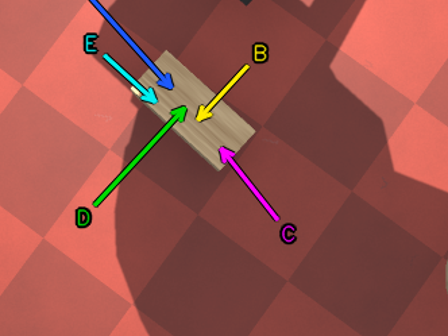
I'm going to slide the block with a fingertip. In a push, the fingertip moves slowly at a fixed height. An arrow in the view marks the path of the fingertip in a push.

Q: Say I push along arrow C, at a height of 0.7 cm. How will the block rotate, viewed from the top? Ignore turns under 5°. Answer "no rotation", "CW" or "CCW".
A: no rotation
